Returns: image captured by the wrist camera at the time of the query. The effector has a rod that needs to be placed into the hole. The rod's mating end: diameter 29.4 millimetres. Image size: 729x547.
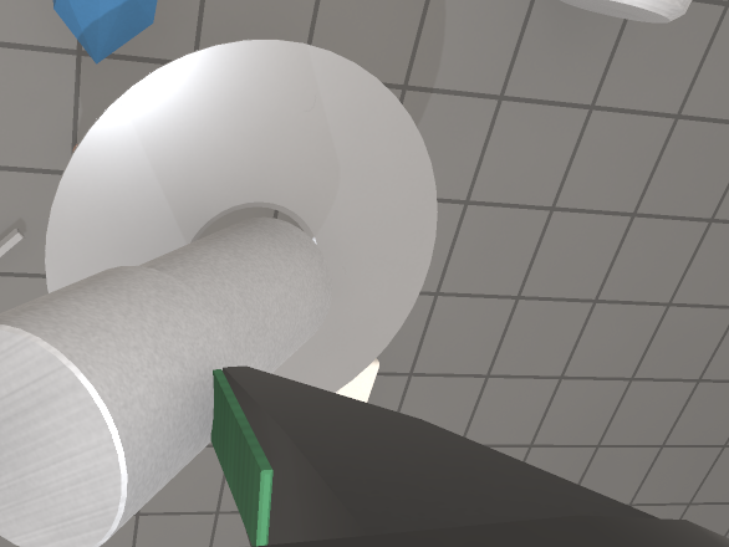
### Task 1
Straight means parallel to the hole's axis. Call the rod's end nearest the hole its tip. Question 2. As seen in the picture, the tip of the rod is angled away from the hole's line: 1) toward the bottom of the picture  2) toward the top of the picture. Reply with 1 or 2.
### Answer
1
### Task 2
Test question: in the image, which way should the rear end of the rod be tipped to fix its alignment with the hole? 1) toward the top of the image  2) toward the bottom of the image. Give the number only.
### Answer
2
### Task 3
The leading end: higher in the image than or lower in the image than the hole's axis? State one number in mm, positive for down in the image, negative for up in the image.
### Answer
-1
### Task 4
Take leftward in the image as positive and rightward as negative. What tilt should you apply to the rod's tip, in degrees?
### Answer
39°
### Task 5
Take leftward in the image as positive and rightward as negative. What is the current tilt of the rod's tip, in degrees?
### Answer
-39°
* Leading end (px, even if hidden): (268, 284)
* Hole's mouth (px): (250, 273)
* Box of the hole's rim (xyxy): [186, 208, 313, 332]
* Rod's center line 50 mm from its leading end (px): (151, 360)
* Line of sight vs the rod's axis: 26°
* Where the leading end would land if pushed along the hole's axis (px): (257, 270)
